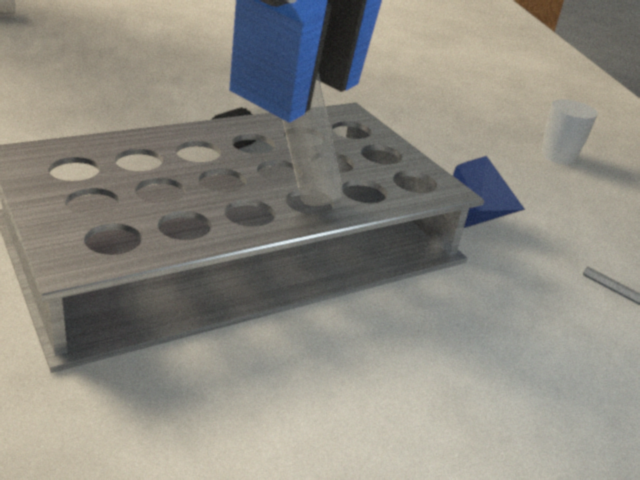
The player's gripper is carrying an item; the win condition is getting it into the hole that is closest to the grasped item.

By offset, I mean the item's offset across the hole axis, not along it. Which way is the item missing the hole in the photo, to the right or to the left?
It's missing it to the right.
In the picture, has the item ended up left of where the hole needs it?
No
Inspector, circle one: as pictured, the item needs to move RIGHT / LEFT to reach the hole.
Left
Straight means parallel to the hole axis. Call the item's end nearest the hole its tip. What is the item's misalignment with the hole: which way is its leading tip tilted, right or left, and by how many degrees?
Right, 18.8 degrees
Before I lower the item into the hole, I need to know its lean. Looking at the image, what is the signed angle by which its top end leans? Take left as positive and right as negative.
18.8°
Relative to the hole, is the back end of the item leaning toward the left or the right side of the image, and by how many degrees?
Toward the left side, 18.8 degrees
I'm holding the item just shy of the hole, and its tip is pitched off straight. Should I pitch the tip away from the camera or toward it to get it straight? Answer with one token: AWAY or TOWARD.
AWAY
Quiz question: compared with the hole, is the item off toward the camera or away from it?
Toward it
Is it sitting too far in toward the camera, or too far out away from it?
Too far in toward the camera
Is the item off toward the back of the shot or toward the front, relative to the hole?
Toward the front
